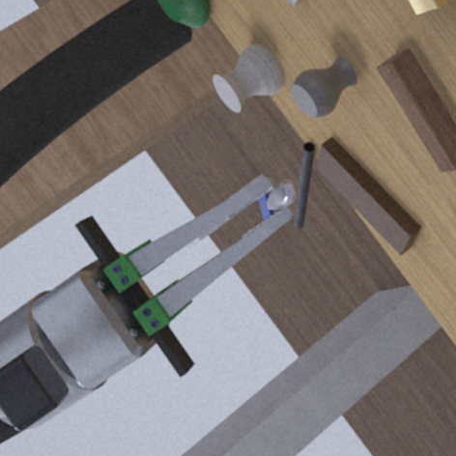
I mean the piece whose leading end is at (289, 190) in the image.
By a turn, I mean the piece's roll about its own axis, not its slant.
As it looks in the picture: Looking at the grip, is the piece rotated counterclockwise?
no
